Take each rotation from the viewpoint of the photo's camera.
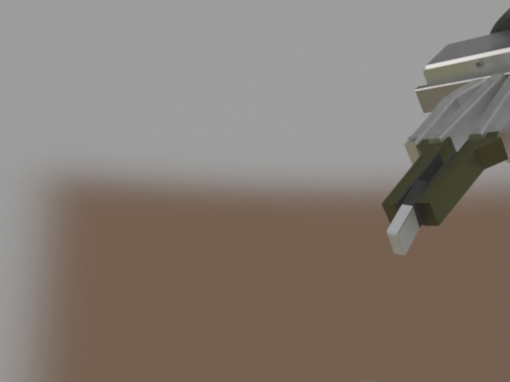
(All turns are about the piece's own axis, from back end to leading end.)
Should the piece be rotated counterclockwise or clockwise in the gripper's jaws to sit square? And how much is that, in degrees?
Counterclockwise, 13°
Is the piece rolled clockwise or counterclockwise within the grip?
Clockwise
